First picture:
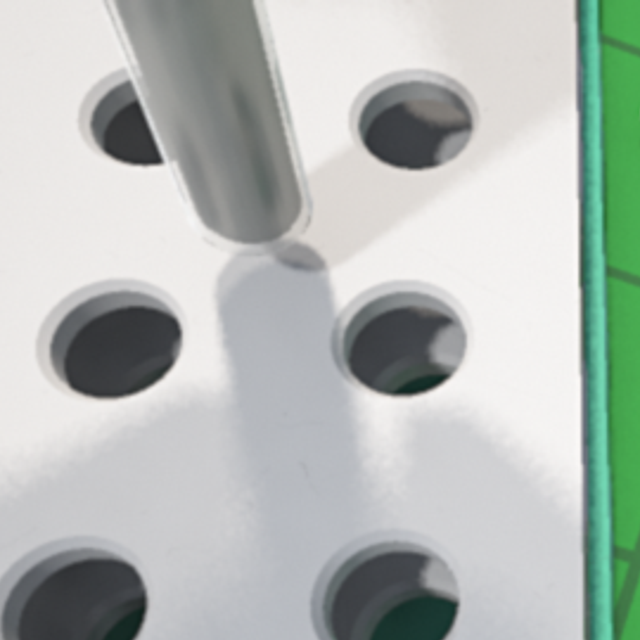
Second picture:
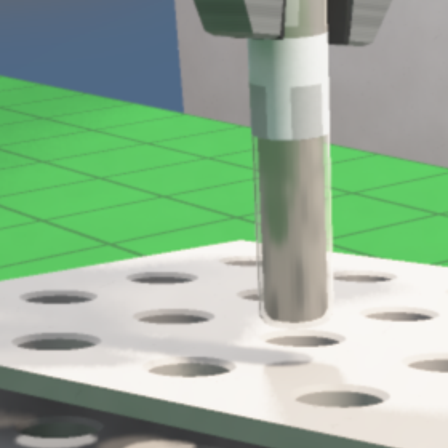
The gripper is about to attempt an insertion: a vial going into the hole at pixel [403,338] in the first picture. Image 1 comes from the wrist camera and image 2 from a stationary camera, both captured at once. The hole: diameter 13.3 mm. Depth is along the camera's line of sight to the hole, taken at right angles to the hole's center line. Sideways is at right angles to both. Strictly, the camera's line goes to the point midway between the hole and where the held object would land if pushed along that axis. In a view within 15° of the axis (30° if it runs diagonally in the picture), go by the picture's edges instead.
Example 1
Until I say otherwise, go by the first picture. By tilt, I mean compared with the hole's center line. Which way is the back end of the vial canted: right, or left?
It's canted right.
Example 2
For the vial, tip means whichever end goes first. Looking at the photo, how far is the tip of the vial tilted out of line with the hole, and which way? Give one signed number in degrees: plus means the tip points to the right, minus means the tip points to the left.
-7°
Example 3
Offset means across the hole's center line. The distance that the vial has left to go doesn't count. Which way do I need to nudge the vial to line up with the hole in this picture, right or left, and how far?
Right, 9 mm
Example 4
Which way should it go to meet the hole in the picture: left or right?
Right
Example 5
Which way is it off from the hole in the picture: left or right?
Left
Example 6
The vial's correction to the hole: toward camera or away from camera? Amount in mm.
Toward camera, 15 mm.
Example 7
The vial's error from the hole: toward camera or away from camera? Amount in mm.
Away from camera, 15 mm.
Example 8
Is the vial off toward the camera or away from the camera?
away from the camera
